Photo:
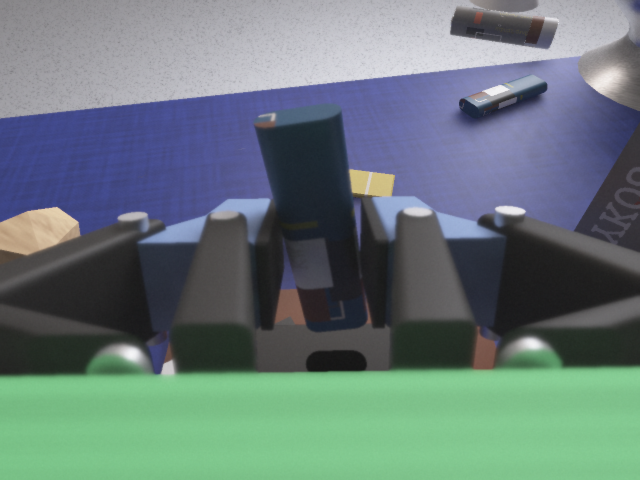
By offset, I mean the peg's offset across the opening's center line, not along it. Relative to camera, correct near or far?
Near
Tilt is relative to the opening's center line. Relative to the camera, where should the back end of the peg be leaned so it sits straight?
Toward the camera
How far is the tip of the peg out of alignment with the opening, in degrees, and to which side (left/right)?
8.7 degrees, right
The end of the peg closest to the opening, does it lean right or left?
It leans right.
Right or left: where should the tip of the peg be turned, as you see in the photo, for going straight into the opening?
left
